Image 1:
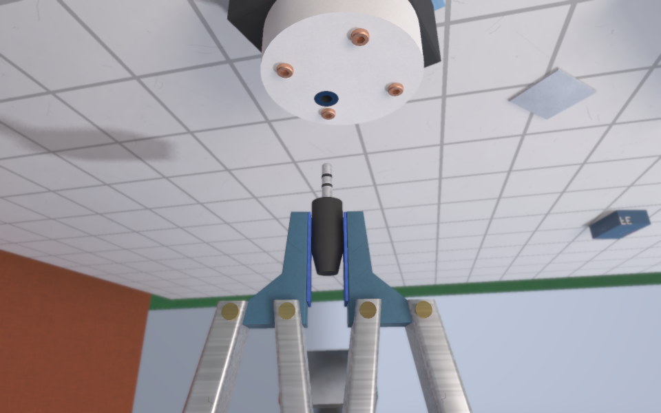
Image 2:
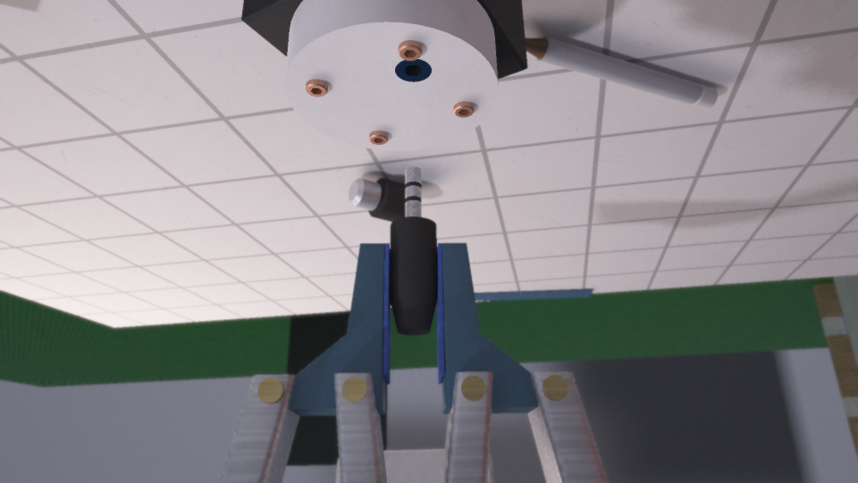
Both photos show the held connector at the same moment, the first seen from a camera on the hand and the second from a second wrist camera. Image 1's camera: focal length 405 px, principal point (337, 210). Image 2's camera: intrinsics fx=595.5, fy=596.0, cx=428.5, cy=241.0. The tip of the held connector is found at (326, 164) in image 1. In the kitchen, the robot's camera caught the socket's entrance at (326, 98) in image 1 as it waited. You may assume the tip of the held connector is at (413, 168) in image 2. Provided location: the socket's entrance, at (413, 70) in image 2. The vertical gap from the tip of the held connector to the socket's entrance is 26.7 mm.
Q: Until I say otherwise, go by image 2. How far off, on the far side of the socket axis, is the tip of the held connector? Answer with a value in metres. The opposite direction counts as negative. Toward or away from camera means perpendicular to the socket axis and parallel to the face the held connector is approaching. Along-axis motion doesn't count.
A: 0.000
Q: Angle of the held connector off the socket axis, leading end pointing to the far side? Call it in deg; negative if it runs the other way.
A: 0
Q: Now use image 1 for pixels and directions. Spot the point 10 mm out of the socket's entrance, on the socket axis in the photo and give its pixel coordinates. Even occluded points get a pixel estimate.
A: (326, 122)
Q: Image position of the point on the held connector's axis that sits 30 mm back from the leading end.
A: (327, 250)
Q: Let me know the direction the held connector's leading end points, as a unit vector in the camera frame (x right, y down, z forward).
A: [-0.01, -0.93, 0.38]
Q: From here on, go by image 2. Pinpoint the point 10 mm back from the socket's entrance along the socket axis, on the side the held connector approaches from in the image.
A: (413, 105)
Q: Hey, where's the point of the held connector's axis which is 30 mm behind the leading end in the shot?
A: (413, 297)
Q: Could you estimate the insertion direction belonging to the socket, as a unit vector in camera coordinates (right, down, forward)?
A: [-0.01, -0.93, 0.37]
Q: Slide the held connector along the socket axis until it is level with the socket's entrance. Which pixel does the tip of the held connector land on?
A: (412, 69)
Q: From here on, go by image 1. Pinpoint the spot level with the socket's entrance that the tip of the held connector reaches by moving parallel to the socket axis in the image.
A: (326, 99)
